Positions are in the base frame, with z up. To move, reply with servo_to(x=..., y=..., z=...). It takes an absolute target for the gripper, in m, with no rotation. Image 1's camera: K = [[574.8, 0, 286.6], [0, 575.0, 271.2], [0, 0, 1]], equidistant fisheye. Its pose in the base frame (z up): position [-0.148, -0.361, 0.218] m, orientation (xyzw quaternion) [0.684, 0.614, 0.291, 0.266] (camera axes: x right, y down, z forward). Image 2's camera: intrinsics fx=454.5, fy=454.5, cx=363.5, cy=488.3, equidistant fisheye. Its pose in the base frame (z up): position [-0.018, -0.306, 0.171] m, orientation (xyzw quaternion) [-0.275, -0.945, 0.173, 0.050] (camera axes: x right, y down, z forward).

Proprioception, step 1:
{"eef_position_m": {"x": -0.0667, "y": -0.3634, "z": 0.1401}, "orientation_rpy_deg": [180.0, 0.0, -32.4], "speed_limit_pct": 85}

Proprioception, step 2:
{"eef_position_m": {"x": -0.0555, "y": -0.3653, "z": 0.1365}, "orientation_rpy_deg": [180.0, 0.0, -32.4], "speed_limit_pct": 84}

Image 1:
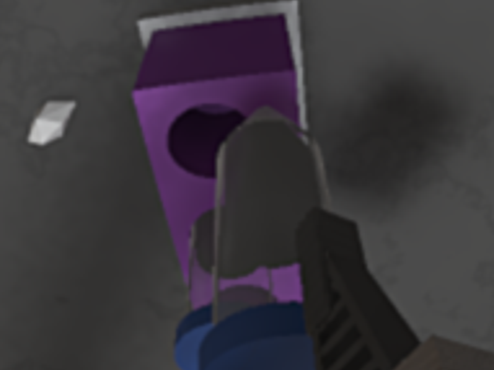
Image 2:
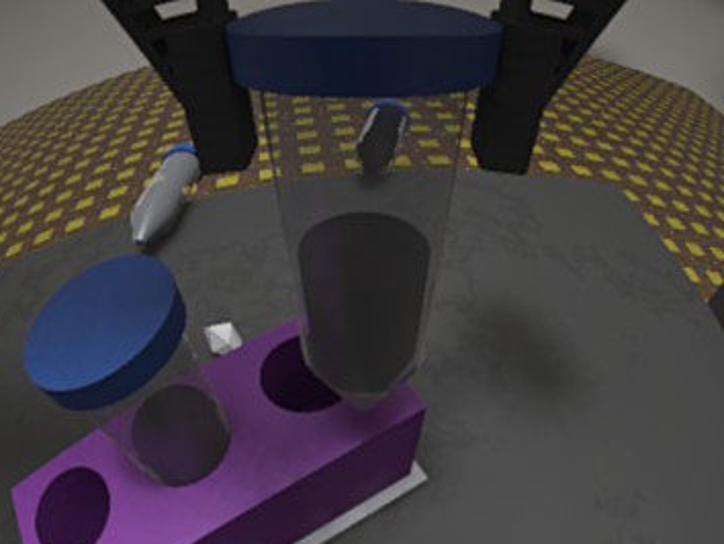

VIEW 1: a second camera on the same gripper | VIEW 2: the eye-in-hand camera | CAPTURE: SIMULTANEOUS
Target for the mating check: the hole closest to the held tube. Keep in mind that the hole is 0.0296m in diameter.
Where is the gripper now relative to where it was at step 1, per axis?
{"x": 0.0112, "y": -0.0019, "z": -0.0036}
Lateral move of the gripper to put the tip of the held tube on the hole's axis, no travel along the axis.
servo_to(x=-0.0473, y=-0.3838, z=0.1365)
